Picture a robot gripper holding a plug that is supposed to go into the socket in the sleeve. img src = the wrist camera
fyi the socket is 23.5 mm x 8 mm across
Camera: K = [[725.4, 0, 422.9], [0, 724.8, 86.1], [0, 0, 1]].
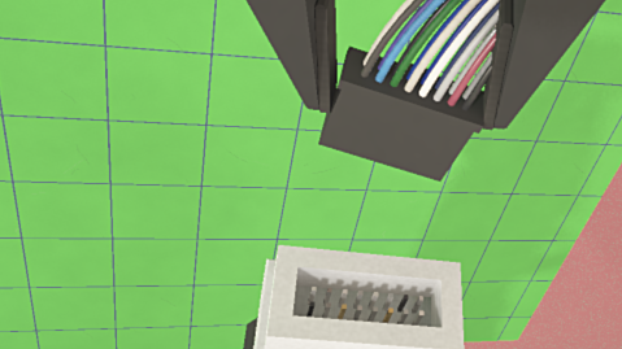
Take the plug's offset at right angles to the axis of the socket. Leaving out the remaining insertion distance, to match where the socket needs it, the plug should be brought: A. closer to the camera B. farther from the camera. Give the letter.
A
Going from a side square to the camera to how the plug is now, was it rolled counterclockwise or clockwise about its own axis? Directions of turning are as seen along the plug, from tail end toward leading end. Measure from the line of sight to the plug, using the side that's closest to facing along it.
Counterclockwise
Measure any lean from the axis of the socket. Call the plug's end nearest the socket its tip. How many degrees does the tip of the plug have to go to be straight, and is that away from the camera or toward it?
4.5°, away from the camera
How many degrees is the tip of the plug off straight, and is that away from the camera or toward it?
4.5°, toward the camera
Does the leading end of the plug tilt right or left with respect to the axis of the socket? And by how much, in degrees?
6.0 degrees left
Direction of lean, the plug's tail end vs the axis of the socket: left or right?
Right
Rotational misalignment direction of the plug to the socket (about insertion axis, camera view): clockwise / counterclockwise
clockwise
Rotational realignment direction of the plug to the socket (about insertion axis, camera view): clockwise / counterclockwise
counterclockwise
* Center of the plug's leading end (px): (382, 148)
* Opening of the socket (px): (369, 297)
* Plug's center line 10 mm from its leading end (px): (400, 114)
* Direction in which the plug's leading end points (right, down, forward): [-0.35, 0.63, 0.69]
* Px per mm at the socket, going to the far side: 6.0
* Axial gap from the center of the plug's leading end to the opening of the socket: 2 mm
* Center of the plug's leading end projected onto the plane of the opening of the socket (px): (380, 153)
